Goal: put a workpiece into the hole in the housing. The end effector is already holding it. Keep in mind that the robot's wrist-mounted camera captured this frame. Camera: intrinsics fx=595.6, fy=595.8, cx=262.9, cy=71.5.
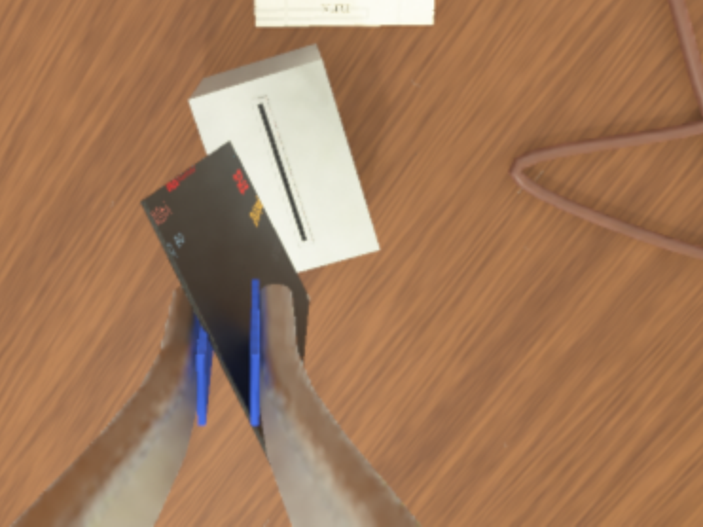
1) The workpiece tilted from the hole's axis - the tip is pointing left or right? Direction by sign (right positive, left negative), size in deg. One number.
+5
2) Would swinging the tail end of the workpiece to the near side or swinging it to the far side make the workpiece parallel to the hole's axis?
Far side
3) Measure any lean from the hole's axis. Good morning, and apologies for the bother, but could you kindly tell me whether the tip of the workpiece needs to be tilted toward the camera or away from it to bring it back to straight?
Toward
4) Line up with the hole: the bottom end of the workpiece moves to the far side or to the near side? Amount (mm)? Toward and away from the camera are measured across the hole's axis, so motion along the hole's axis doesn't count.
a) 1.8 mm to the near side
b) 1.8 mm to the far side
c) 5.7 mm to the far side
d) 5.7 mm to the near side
a
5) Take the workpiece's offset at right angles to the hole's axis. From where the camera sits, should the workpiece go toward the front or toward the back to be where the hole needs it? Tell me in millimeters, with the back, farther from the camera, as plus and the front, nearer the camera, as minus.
-1.8 mm
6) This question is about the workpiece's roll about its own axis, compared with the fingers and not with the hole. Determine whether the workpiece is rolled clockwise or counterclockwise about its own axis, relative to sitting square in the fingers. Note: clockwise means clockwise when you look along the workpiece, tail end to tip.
Counterclockwise
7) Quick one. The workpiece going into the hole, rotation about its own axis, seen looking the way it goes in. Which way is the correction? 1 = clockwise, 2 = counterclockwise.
1
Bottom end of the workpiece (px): [268, 218]
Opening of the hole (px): [282, 173]
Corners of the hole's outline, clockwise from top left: [257, 105], [263, 103], [307, 240], [302, 241]
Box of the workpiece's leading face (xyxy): [229, 143, 308, 294]
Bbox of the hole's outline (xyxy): [257, 103, 307, 241]
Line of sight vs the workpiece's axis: 15°
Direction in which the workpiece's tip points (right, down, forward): [0.11, 0.00, 0.99]
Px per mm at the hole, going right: 2.7
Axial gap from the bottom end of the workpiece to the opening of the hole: 34.9 mm
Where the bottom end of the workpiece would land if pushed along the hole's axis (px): [271, 178]
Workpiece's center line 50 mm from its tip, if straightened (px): [262, 312]
